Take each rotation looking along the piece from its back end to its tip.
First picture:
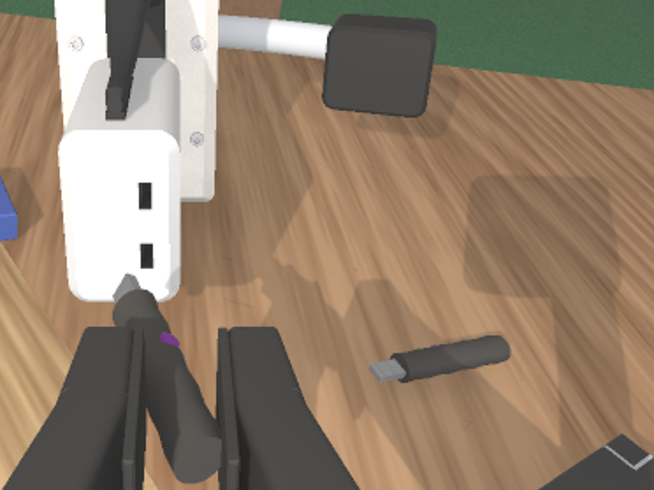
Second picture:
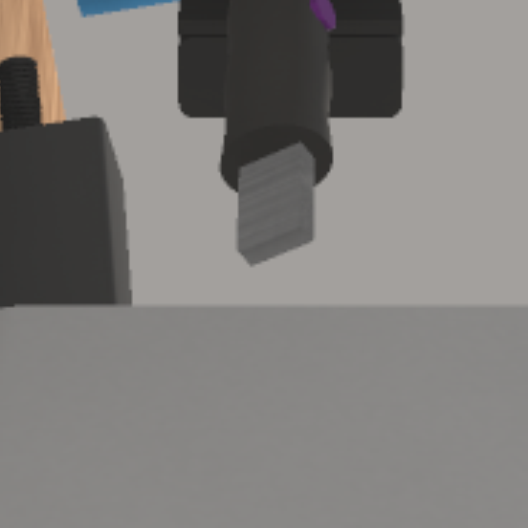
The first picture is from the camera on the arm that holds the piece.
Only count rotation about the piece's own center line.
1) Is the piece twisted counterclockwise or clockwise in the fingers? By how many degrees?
31° clockwise
